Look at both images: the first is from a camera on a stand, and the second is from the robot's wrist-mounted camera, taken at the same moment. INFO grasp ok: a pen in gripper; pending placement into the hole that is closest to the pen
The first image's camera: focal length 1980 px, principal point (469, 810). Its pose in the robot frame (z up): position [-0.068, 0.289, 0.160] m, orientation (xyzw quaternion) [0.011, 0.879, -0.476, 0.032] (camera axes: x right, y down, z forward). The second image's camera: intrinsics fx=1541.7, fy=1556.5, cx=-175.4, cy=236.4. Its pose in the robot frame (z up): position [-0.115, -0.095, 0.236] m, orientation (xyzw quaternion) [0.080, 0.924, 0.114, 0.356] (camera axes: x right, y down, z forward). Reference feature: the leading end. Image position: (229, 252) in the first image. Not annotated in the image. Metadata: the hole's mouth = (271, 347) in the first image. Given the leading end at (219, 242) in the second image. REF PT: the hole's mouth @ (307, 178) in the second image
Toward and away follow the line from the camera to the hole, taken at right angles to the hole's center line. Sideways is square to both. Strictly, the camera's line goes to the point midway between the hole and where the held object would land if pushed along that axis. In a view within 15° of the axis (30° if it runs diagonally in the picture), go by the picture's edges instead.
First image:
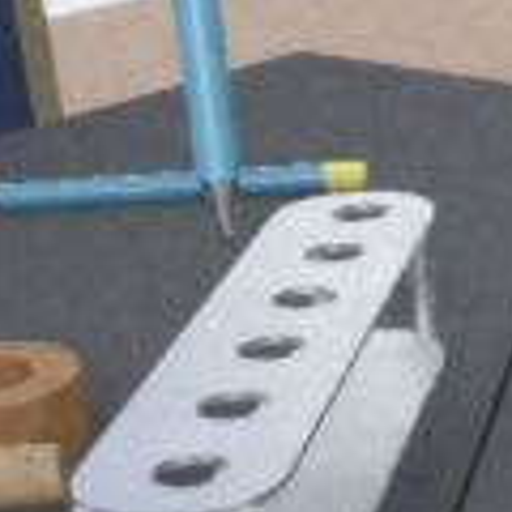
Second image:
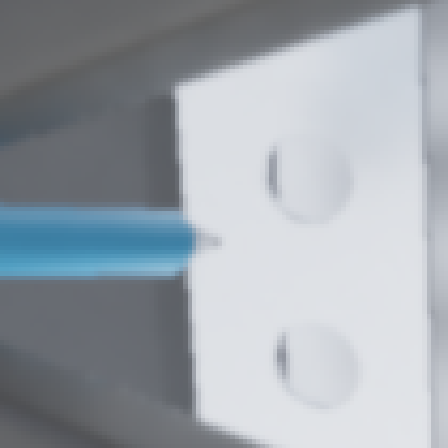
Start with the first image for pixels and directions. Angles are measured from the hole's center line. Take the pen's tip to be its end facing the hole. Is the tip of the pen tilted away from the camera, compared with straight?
No

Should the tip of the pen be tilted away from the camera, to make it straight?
Yes

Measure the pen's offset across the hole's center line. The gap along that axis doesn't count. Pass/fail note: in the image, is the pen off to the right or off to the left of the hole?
Off to the left

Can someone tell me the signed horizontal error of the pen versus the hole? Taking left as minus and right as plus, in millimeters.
-5 mm

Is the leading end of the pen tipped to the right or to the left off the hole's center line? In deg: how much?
0.1 deg right

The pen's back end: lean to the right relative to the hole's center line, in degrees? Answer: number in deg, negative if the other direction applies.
-0.1

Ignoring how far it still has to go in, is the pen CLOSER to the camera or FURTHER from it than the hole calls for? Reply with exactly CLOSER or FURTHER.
CLOSER

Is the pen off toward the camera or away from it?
toward

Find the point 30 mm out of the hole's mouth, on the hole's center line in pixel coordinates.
(249, 179)

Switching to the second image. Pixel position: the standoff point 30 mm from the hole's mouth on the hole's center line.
(207, 236)

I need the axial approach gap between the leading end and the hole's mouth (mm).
19

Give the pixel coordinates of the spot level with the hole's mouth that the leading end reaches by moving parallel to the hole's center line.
(280, 205)

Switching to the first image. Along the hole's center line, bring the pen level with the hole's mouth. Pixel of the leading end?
(243, 356)

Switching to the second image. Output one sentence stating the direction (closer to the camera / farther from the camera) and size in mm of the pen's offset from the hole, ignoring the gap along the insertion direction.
The pen is 6 mm farther from the camera.
